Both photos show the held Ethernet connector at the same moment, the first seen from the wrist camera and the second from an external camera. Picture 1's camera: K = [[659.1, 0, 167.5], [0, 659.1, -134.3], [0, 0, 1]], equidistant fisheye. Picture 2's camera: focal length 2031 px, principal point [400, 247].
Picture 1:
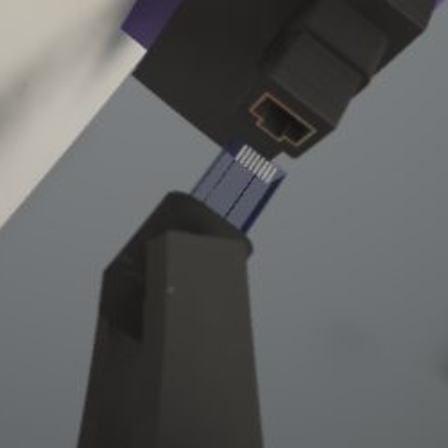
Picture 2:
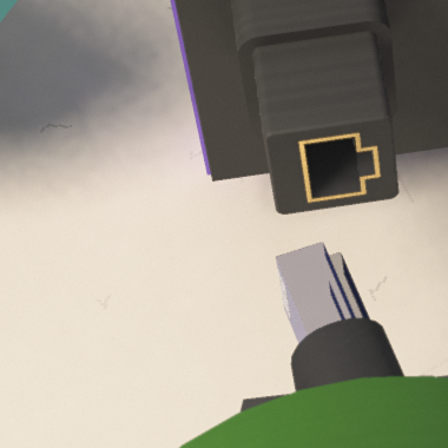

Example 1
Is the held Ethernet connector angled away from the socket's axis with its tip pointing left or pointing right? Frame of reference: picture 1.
Right
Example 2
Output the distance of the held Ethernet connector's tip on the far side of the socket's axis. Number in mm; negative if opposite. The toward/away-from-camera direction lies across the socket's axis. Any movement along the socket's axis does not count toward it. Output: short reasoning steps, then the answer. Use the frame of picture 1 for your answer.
Picture 1: tip at [256, 158], socket at [282, 120]
Picture 2: tip at [302, 274], socket at [333, 168]
Let g be the gap along the axis, d the offset away from picture 1's camera, and s the offset to the right in picture 1
s ≈ -0.2 mm
In picture 1 it looks 8.6 mm out along the axis: 0.78 g + 0.63 d = 8.6
In picture 2 it looks -6.2 mm across the axis (right is positive): 0.98 d - 0.18 s = -6.2
Solving: g = 16.2 mm, d = -6.4 mm
Answer: -6.4
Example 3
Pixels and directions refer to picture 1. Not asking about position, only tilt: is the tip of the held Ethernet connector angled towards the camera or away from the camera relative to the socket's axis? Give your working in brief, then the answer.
If it were straight, the held Ethernet connector would be seen about 55° from end-on
It's seen about 67° from end-on
Its tail end leans 67 - 55 = 12° away from the camera, so its tip points towards the camera
Answer: Towards
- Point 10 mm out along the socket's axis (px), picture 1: [261, 153]
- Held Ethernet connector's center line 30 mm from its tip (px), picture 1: [160, 286]
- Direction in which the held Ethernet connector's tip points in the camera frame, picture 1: [0.58, -0.53, 0.61]
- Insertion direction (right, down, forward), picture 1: [0.53, -0.39, 0.75]
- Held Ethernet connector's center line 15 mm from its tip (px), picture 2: [339, 360]
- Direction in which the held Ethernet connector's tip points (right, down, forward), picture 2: [-0.34, -0.73, 0.59]
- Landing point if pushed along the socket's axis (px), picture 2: [289, 180]
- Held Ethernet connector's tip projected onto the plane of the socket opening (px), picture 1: [291, 103]
